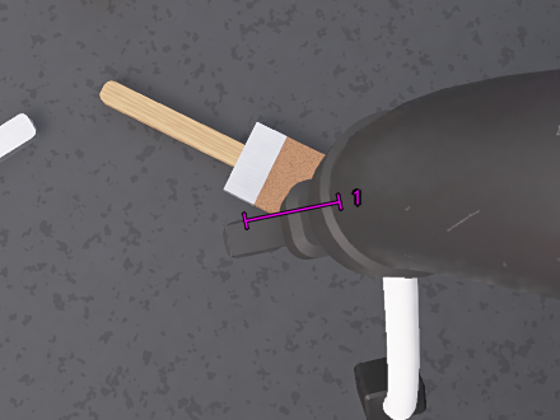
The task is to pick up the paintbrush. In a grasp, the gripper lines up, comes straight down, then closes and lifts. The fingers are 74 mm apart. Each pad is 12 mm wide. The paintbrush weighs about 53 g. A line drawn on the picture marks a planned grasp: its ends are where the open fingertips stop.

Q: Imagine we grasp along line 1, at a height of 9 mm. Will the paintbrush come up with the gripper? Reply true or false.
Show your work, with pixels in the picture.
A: Open fingertips: (245, 220) and (339, 201)
Way in: clear.
The fingers overlap it by 3 mm from their tips.
They meet a corner or a slope.
That's too steep for friction to hold.
Answer: false
